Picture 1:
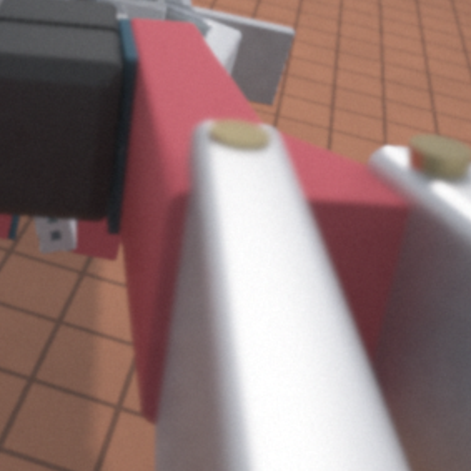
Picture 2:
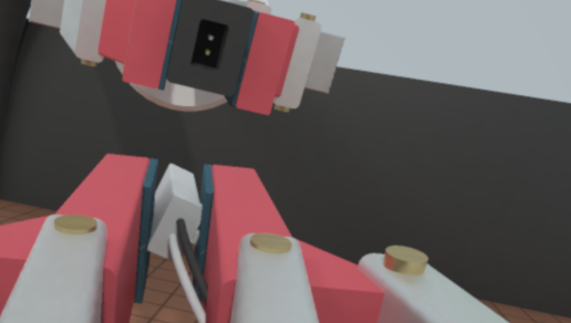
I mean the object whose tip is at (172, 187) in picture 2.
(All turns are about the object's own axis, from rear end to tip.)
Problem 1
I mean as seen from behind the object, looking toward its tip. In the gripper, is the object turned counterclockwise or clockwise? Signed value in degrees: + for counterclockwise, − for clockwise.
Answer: -21

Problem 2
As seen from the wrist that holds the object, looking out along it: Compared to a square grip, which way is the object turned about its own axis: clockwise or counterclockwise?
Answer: clockwise
